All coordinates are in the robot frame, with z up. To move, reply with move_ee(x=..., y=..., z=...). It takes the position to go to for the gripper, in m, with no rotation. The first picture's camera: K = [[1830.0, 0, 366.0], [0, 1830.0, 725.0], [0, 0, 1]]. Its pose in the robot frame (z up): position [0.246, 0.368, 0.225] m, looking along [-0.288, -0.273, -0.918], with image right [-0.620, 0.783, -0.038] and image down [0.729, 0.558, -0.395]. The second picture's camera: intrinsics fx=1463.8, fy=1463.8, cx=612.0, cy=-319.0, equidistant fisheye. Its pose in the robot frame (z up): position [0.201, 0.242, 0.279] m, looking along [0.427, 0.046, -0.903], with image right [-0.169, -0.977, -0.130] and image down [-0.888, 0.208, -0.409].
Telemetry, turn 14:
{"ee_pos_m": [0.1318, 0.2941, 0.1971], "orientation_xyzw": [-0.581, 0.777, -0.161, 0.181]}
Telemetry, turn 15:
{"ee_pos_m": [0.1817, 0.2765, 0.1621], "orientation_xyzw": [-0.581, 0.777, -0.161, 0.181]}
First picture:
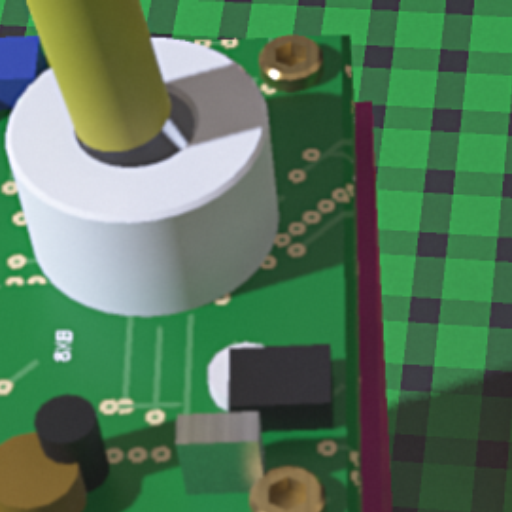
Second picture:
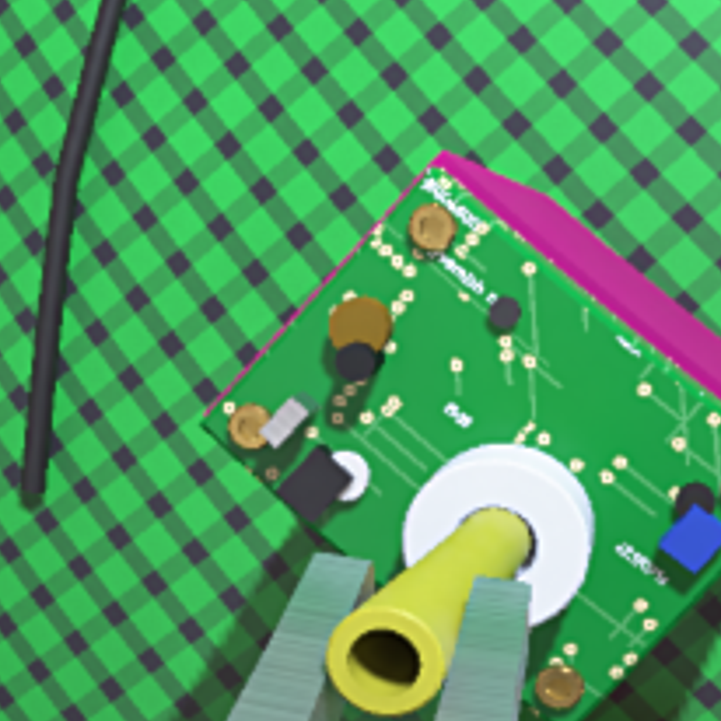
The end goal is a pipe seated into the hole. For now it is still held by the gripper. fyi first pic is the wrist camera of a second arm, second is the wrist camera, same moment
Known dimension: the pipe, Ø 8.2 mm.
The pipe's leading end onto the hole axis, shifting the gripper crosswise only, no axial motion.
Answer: move_ee(x=0.1806, y=0.2769, z=0.1620)
